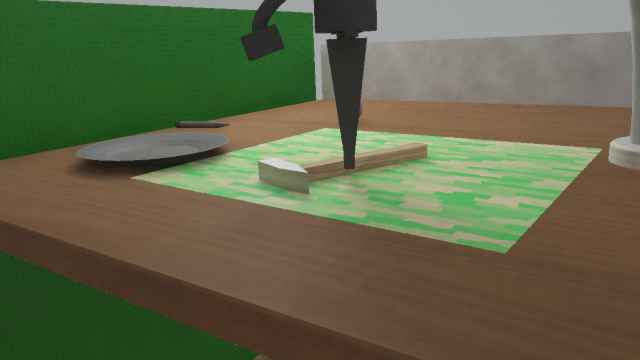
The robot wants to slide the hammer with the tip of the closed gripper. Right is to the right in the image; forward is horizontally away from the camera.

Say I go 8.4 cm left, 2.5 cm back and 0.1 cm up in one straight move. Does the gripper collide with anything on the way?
Yes
